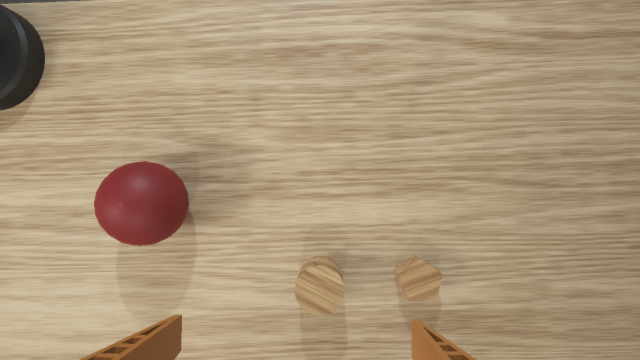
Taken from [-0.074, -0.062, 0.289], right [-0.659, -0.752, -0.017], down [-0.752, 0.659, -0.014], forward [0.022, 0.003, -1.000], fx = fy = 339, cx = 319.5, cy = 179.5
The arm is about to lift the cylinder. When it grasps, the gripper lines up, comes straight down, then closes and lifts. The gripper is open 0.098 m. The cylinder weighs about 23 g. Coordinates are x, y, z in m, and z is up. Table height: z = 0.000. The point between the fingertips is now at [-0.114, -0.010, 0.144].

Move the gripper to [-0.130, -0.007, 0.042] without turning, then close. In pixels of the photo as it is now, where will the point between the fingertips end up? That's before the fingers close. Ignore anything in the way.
[319, 293]

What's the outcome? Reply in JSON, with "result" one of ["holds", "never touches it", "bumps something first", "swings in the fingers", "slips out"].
{"result": "never touches it"}

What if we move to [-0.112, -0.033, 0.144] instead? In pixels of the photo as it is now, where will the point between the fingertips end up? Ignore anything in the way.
[332, 296]

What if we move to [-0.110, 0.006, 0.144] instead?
[261, 354]

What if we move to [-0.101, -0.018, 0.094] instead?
[298, 270]

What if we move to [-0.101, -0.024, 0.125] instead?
[302, 278]

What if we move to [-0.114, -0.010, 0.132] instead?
[298, 323]

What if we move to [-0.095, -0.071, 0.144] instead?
[374, 208]

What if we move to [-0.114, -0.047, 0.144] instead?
[360, 278]
